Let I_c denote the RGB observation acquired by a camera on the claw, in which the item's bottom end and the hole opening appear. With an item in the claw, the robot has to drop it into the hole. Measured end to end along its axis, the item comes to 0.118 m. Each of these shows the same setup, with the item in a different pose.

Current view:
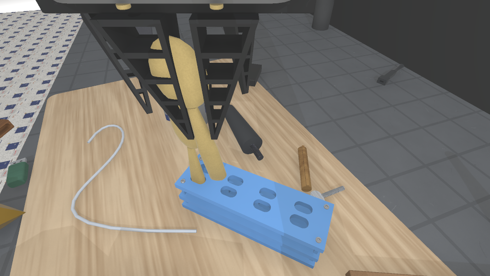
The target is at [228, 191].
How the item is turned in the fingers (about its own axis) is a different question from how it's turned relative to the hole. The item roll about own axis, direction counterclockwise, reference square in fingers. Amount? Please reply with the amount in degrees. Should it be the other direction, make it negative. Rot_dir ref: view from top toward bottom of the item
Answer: 0.3

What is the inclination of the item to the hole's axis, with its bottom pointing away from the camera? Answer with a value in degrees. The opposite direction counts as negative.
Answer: 3.7
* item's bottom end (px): [219, 178]
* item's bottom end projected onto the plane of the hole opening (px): [220, 190]
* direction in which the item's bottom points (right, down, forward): [0.12, 0.65, 0.75]

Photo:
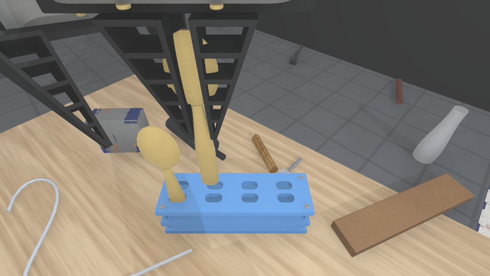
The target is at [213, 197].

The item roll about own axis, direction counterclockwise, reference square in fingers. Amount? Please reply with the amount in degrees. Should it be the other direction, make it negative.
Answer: 0.0

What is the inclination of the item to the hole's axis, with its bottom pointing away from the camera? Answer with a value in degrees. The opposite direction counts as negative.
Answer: 0.0
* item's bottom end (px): [211, 182]
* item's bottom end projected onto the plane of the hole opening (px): [213, 197]
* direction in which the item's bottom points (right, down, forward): [0.00, 0.72, 0.70]
